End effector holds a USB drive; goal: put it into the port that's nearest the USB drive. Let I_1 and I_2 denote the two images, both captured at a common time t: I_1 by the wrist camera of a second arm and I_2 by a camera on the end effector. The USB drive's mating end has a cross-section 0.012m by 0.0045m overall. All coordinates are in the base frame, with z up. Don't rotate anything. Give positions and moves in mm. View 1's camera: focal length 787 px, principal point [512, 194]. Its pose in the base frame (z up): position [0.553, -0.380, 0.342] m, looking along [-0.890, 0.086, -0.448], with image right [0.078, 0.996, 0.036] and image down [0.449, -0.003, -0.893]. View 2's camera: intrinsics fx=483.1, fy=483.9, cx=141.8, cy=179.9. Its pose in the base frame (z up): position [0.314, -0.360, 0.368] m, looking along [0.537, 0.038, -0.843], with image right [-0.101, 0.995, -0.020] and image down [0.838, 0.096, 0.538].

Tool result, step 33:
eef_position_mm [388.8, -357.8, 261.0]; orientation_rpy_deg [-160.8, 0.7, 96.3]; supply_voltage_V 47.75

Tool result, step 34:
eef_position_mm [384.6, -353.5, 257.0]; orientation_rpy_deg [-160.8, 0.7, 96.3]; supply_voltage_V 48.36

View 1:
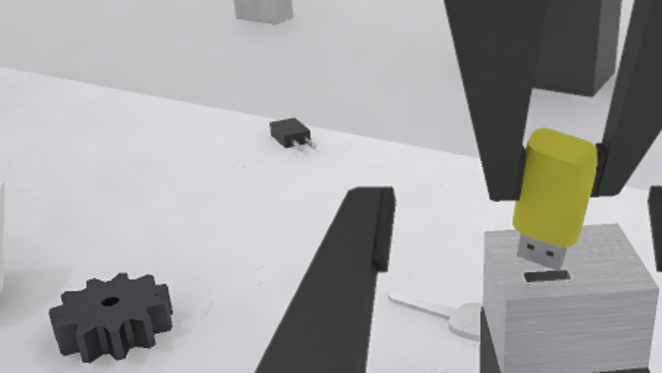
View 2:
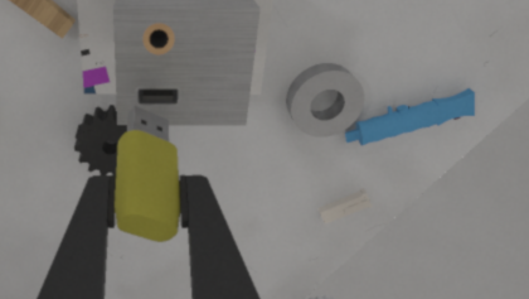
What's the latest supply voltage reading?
48.36 V
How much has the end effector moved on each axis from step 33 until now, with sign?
[-4.2, 4.3, -4.0]
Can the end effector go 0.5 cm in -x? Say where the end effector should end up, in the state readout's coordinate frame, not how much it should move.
[379.6, -353.5, 257.0]
